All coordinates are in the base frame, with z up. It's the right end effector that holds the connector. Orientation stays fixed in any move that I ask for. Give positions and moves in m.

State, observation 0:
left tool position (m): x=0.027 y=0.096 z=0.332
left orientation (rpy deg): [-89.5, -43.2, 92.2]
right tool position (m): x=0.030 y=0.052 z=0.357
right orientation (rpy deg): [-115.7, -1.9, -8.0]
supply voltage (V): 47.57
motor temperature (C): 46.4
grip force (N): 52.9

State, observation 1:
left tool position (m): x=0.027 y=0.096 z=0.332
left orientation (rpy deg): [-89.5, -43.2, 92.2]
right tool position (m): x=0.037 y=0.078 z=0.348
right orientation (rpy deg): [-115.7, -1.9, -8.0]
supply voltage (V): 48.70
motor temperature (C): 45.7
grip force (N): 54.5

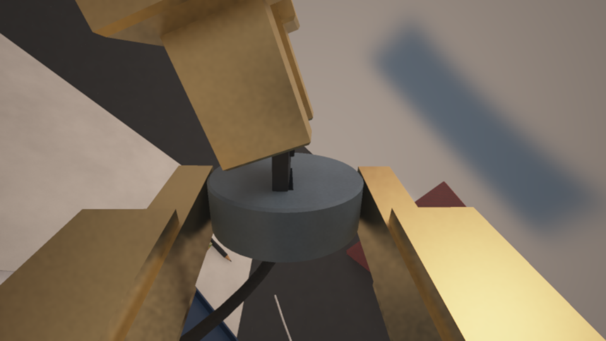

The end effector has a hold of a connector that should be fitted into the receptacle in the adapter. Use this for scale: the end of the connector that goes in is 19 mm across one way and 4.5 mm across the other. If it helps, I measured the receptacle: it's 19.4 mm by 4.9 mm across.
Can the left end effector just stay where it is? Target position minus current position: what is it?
x=0.000 y=0.000 z=0.000
